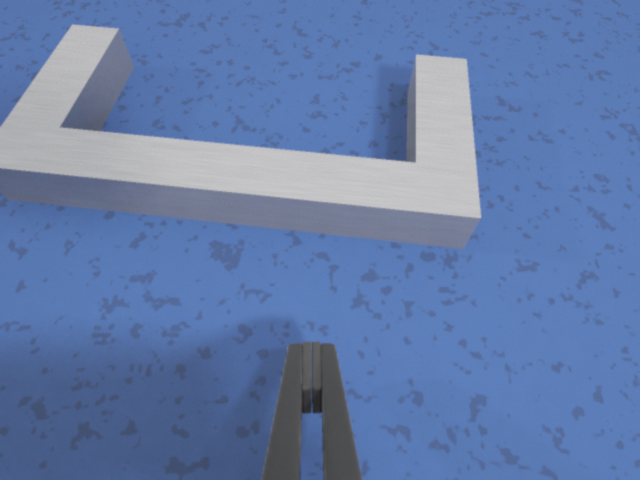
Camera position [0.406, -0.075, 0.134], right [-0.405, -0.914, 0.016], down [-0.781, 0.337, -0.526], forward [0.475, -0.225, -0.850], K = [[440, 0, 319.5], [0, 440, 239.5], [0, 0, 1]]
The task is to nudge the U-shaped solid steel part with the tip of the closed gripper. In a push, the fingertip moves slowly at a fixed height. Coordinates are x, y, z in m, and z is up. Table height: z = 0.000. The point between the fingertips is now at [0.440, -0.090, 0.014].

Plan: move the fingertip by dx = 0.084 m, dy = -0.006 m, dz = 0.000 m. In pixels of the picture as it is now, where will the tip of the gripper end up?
[237, 140]

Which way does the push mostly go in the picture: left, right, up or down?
up

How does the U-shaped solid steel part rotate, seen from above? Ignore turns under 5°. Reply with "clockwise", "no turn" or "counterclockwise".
no turn

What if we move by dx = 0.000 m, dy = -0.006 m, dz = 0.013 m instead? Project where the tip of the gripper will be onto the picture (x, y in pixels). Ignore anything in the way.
[333, 326]

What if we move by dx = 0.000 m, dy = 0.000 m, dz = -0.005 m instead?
[311, 358]

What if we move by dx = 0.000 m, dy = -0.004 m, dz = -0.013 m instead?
[324, 360]

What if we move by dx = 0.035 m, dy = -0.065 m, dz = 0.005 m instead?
[448, 176]
